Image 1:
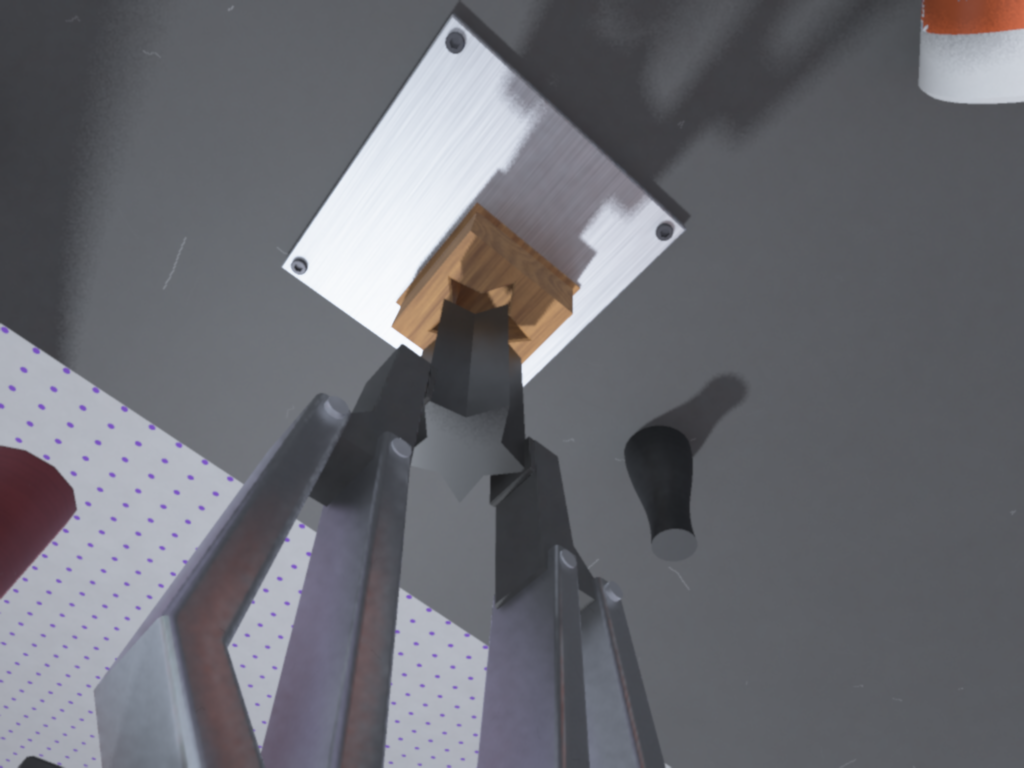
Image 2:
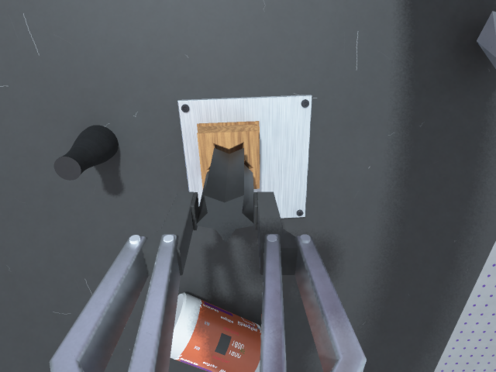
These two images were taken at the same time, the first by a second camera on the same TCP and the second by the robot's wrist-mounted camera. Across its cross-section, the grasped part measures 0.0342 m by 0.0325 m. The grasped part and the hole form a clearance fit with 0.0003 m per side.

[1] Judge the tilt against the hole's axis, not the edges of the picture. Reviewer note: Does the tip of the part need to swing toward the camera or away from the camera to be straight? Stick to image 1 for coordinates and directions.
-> The tip needs to swing 3° toward the camera.
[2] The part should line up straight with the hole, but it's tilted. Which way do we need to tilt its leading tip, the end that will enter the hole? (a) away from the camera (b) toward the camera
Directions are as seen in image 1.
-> b
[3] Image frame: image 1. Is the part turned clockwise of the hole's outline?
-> Yes.
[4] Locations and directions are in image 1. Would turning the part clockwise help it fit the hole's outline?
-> No.
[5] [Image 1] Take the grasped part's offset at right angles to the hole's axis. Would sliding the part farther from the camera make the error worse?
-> Yes
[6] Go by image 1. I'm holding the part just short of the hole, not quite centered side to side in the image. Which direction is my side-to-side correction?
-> Rightward.
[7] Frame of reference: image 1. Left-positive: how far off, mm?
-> 0.7 mm
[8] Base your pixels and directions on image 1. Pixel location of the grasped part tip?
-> (473, 340)
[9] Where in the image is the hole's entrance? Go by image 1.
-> (480, 320)
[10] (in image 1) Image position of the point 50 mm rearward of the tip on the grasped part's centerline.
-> (465, 421)
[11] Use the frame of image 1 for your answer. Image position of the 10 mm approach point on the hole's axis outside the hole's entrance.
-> (477, 333)
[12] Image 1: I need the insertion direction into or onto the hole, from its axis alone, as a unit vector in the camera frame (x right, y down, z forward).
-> [0.07, -0.54, 0.84]
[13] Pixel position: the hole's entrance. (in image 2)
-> (229, 162)
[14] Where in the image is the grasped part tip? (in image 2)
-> (229, 166)
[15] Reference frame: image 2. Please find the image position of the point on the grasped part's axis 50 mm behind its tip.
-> (226, 204)
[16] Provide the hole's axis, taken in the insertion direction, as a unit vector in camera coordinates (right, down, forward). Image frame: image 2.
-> [-0.05, -0.43, 0.90]
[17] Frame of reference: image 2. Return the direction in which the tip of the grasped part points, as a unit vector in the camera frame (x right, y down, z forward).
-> [-0.01, -0.50, 0.86]
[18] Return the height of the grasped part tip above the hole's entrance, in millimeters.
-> 12.3 mm
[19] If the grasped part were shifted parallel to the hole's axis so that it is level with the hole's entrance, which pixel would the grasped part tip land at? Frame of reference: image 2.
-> (229, 160)
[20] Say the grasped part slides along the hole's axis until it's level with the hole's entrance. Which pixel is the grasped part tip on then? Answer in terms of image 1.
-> (477, 323)
